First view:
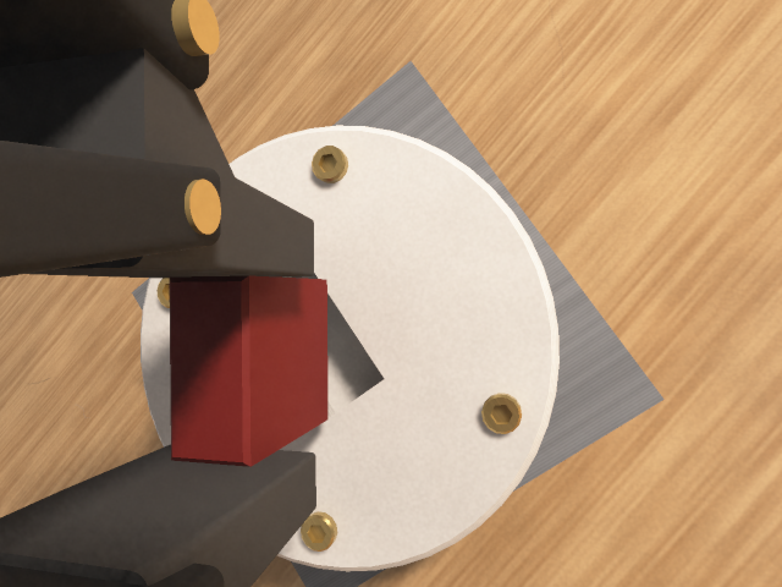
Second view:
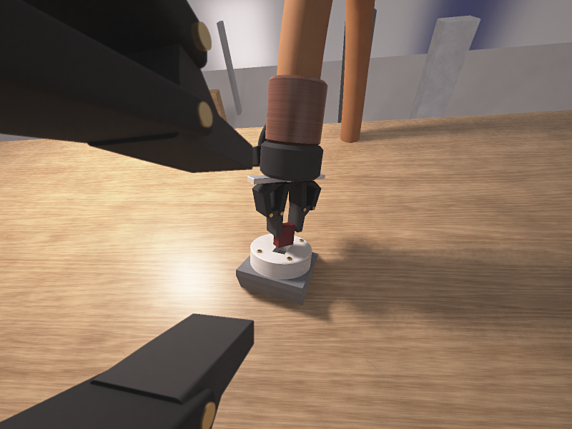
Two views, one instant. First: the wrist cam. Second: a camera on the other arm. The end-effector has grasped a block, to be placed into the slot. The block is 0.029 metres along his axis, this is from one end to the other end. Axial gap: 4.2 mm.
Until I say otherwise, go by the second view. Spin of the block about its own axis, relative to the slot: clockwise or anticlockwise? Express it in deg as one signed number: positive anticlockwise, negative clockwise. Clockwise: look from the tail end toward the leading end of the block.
-35

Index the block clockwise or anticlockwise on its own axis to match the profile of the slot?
Anticlockwise

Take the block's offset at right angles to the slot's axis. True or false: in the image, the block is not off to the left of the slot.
True

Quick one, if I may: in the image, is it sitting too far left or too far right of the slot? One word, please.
right

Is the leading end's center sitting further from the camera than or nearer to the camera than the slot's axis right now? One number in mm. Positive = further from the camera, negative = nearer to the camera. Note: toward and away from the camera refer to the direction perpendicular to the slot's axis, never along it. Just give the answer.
1.4

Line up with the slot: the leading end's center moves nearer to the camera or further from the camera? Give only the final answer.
Nearer

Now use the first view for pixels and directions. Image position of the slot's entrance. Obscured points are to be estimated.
(305, 337)

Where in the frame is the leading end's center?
(298, 348)

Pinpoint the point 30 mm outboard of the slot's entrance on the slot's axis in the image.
(214, 350)

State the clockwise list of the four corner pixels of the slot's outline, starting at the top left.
(231, 298), (297, 246), (384, 379), (313, 428)

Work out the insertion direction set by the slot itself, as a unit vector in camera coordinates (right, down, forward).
[0.26, 0.01, 0.97]

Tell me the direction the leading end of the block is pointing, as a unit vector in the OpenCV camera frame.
[0.26, -0.01, 0.97]

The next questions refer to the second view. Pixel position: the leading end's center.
(283, 244)

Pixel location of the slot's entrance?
(282, 247)

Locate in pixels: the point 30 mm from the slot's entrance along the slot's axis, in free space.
(283, 227)

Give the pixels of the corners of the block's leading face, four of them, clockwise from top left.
(273, 244), (287, 241), (292, 244), (278, 248)

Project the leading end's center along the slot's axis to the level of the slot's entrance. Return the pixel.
(283, 247)

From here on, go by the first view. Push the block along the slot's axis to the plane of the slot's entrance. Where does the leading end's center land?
(307, 346)
